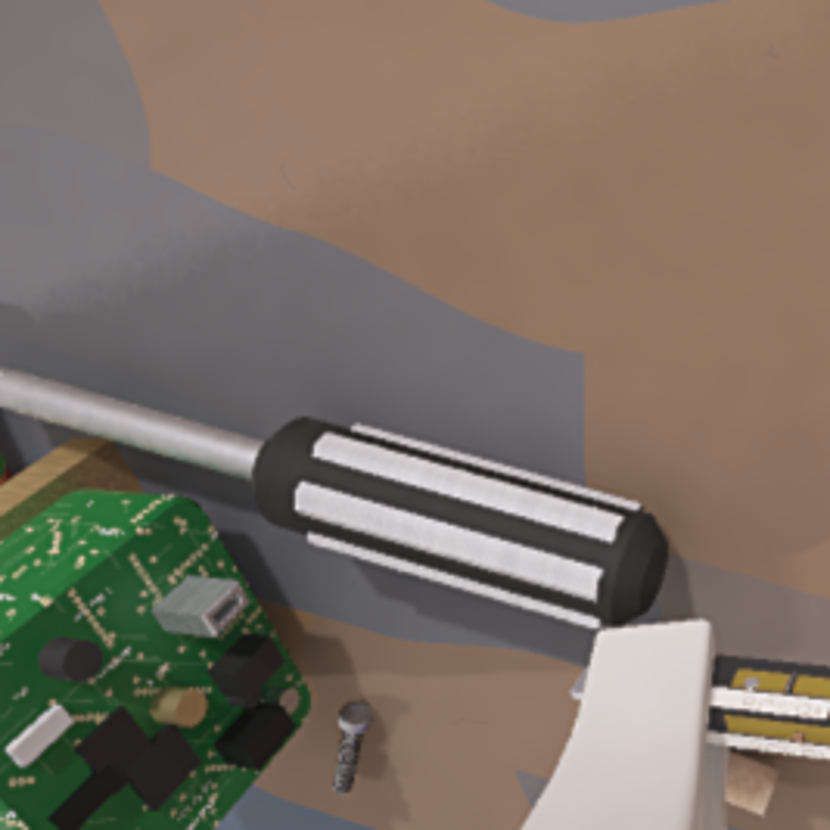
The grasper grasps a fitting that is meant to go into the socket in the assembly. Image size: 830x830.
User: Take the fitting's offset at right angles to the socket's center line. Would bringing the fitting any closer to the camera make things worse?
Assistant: Yes
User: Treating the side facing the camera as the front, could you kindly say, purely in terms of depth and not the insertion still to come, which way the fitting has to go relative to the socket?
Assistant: Toward the back
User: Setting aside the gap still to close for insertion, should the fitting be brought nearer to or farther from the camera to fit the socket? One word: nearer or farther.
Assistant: farther
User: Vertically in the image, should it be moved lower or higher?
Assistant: Higher
